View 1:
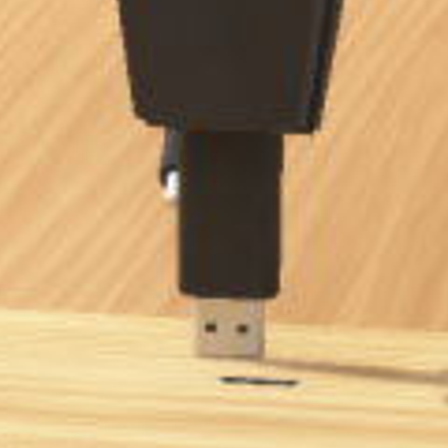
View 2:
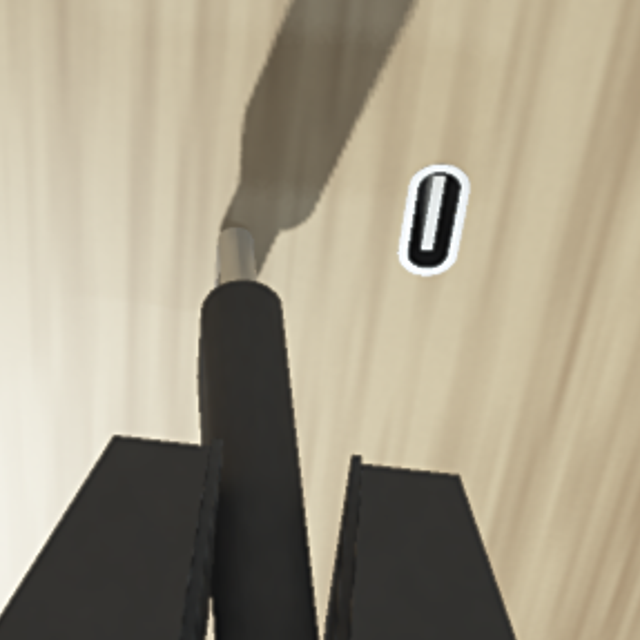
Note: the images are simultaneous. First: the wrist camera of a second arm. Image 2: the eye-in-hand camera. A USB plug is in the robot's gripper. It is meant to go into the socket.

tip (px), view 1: (228, 354)
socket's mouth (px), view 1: (259, 381)
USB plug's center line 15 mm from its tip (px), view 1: (229, 222)
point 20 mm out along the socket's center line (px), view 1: (264, 188)
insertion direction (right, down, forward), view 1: [-0.04, 0.96, 0.27]
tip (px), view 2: (232, 269)
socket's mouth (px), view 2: (433, 221)
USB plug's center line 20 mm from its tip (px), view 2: (250, 479)
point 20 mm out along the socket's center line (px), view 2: (444, 431)
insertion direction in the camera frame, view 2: [0.03, -0.75, 0.66]
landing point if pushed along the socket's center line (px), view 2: (232, 267)
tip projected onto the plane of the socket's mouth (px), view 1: (228, 357)
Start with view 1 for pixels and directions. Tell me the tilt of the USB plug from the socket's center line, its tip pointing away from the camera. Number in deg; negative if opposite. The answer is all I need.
+6
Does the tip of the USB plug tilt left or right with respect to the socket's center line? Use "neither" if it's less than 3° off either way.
neither
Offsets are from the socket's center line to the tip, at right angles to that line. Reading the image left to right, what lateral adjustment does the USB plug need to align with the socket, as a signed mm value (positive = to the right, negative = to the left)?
+3.4 mm
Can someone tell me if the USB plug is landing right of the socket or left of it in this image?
It's landing left of it.
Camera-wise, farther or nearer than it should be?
Farther
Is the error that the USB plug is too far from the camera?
Yes
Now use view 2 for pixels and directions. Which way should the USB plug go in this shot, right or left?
It should go right.
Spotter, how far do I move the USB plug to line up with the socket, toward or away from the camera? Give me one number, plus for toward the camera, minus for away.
+4.2 mm
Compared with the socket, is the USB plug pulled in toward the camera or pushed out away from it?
Pushed out
